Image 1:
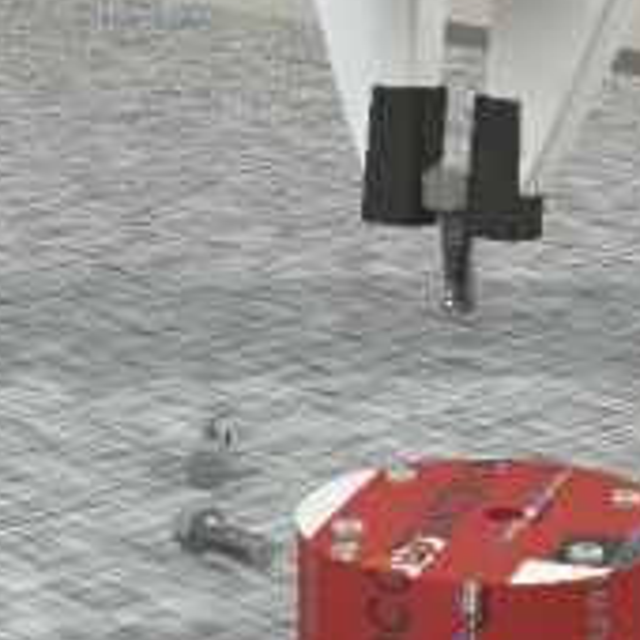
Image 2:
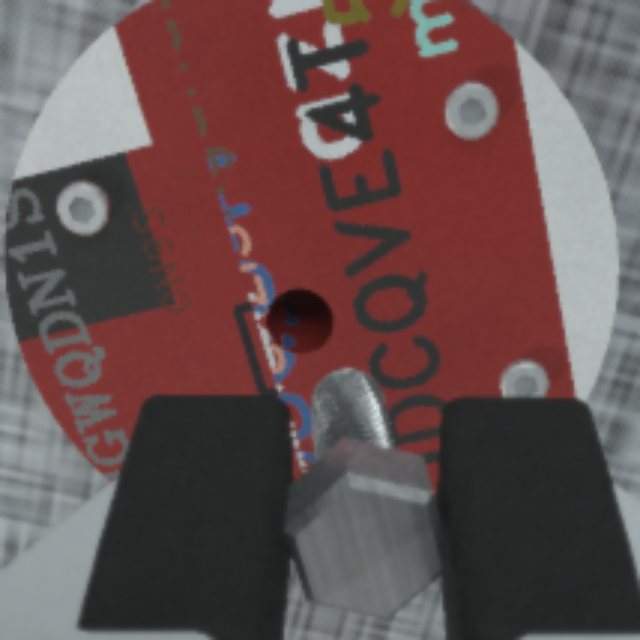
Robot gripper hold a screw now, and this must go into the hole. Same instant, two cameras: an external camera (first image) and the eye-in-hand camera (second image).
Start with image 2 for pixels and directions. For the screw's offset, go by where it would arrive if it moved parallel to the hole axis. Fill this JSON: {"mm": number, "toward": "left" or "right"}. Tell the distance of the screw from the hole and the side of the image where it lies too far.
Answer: {"mm": 5.2, "toward": "right"}

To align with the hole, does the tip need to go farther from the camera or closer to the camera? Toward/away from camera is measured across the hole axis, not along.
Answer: Farther

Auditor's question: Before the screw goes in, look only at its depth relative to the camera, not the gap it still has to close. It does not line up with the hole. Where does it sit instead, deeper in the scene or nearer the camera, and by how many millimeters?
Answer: Nearer the camera, 6.3 mm

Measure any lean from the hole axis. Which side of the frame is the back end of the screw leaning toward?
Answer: Right

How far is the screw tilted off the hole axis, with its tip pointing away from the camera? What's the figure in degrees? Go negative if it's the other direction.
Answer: +1

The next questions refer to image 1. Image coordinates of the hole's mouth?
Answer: [504, 514]

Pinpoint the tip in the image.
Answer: [461, 312]

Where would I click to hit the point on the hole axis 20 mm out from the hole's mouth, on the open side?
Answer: [506, 403]

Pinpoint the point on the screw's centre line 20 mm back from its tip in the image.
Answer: [454, 196]

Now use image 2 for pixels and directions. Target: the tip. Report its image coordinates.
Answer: [347, 402]

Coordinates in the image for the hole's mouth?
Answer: [299, 321]

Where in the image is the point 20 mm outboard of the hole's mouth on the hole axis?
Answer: [288, 389]

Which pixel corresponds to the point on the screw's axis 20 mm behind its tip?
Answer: [364, 518]

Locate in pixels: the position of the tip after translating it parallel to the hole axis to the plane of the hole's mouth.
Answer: [353, 272]

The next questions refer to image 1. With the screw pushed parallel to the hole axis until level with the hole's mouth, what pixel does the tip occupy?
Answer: [458, 517]
